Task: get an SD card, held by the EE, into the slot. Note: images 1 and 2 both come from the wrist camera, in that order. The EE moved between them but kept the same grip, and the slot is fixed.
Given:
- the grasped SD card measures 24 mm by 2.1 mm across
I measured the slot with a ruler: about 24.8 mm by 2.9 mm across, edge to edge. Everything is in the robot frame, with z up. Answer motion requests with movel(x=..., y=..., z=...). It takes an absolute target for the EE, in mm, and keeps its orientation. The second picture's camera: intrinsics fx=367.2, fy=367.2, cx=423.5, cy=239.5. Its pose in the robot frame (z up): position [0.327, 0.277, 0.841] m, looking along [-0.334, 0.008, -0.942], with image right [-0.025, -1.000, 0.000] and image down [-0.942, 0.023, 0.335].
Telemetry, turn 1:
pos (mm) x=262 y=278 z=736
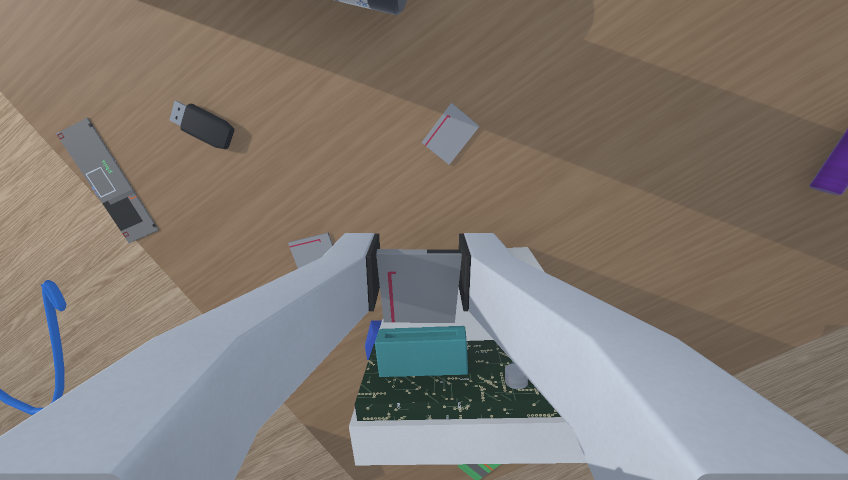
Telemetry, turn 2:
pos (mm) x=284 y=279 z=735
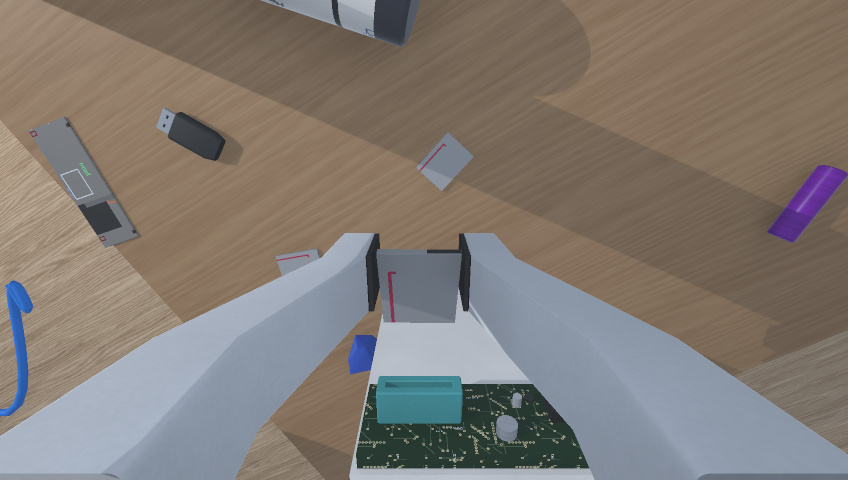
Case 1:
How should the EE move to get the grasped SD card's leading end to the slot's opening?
movel(x=255, y=280, z=733)
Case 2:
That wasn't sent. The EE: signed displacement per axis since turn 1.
x=22 y=1 z=-1
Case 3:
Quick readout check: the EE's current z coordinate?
735 mm
